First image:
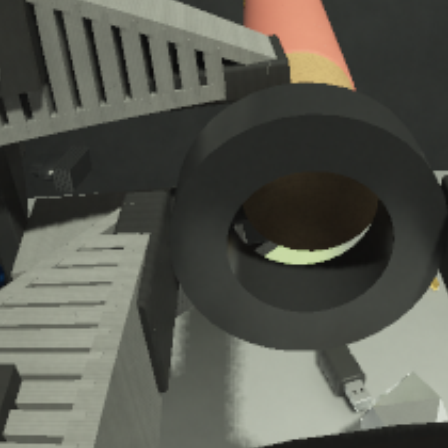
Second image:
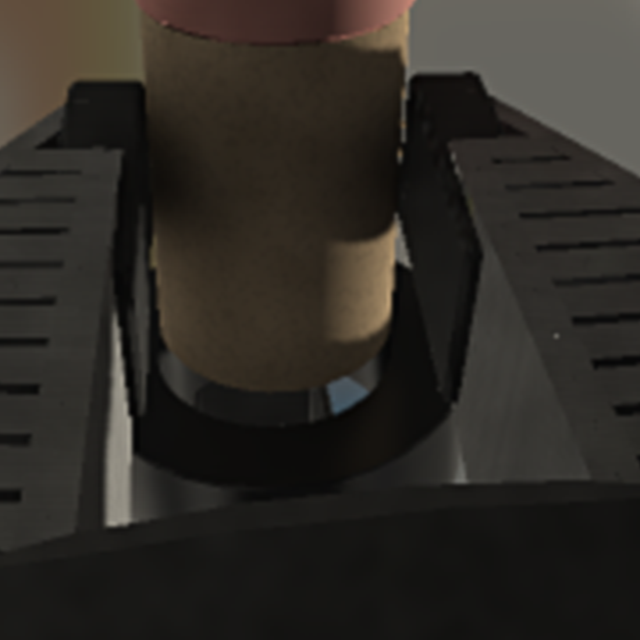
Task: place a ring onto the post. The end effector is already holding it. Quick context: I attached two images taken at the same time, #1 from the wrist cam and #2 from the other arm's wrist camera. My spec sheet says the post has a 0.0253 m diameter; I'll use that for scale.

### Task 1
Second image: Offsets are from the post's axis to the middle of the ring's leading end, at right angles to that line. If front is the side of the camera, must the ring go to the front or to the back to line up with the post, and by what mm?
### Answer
To the back, 2.0 mm.
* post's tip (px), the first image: x=313, y=192
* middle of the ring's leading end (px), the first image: x=303, y=202
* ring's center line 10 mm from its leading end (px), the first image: x=309, y=233
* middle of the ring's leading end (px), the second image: x=274, y=345
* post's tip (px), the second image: x=274, y=316
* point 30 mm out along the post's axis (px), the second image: x=275, y=500
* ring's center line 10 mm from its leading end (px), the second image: x=277, y=410
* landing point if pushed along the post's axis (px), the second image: x=274, y=327
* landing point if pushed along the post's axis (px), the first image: x=302, y=194
